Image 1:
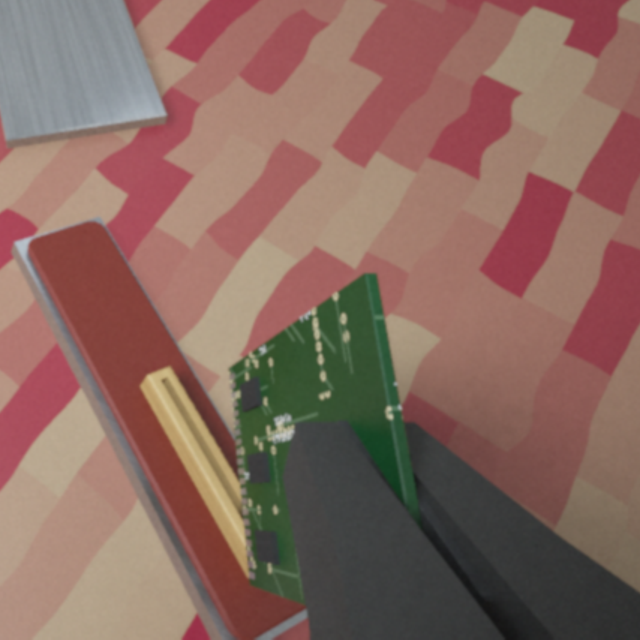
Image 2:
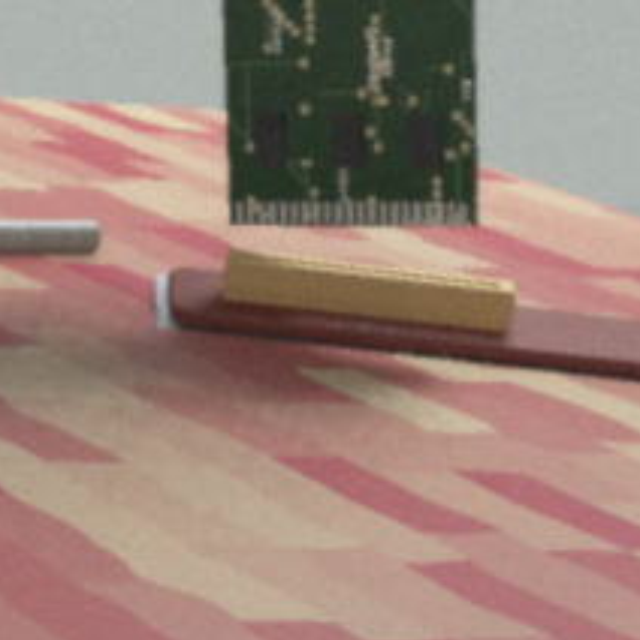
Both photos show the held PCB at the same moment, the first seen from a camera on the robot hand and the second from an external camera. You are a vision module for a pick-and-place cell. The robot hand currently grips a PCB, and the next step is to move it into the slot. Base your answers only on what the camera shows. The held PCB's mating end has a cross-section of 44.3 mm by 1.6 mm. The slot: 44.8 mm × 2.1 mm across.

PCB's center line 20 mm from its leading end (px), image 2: (349, 107)
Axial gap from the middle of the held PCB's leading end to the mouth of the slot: 8 mm
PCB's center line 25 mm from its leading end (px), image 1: (284, 463)

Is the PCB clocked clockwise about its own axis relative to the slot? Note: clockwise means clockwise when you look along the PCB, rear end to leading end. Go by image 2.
Yes

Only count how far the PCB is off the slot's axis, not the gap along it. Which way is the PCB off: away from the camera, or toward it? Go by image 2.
toward

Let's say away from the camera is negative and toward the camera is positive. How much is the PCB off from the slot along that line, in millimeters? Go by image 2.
+1 mm

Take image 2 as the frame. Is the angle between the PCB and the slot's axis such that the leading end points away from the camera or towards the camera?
Towards

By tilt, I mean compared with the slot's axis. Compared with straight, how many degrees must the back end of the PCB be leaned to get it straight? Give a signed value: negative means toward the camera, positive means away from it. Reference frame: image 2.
-11°
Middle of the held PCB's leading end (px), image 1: (241, 471)
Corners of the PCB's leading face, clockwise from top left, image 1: (228, 369), (235, 369), (257, 583), (249, 583)
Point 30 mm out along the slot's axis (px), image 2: (398, 100)
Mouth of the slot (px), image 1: (214, 463)
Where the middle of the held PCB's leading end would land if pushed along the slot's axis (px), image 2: (346, 269)

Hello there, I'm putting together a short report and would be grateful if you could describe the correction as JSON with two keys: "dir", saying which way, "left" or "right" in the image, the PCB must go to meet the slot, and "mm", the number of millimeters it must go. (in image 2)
{"dir": "right", "mm": 4}
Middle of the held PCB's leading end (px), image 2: (352, 226)
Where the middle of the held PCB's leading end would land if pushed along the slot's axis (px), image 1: (228, 480)
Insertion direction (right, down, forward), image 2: [-0.13, 0.90, 0.42]

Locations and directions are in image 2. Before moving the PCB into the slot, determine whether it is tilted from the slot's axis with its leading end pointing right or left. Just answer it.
Right

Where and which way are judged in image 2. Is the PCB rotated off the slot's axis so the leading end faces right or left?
Right
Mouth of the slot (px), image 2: (371, 270)
